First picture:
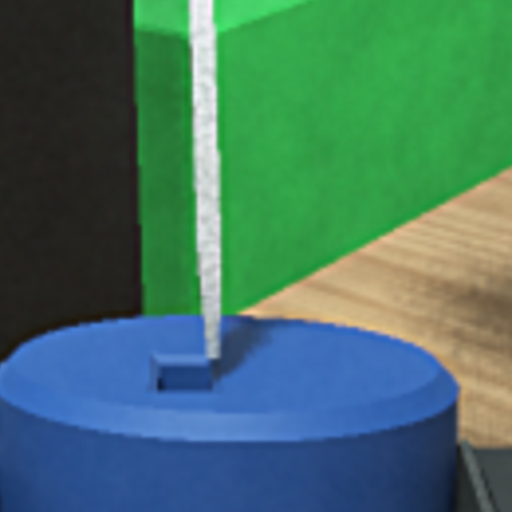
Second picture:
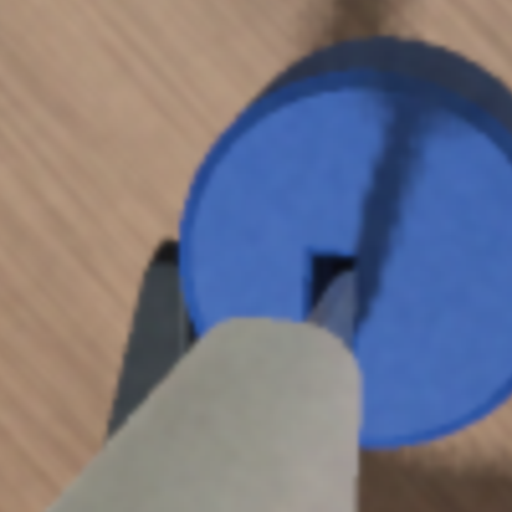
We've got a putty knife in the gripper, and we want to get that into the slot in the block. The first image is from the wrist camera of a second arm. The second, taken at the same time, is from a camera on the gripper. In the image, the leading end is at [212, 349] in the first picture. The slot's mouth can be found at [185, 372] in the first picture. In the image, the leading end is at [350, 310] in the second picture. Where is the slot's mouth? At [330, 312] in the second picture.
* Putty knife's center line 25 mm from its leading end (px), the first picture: [203, 69]
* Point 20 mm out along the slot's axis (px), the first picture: [187, 149]
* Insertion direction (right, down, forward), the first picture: [0.00, 0.98, 0.18]
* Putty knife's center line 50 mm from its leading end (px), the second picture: [266, 451]
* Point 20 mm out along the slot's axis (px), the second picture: [308, 369]
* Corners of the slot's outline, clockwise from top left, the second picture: [311, 253], [354, 257], [348, 371], [306, 367]
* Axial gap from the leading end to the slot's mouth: 1.9 mm
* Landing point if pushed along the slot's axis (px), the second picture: [352, 306]
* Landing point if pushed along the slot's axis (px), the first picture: [211, 369]
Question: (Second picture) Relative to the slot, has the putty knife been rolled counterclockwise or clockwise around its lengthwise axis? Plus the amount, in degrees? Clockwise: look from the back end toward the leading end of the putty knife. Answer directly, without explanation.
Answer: 0.0 degrees
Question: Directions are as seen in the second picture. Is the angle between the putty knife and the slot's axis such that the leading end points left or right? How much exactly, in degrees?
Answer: Right, 3.1 degrees
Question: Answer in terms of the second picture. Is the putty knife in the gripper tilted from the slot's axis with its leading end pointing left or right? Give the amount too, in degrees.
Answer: Right, 3.1 degrees
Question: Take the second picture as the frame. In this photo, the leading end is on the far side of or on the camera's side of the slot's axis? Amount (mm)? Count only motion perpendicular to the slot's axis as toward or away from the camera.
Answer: Camera's side, 1.6 mm
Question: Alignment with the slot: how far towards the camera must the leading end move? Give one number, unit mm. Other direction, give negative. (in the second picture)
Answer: -1.6
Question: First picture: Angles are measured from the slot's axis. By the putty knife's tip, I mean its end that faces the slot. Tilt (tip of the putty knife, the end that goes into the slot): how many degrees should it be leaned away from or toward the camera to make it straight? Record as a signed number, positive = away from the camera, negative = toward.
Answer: 2.6°
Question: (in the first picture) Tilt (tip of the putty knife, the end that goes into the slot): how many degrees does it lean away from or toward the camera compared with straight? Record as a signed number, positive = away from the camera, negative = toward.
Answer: -2.6°
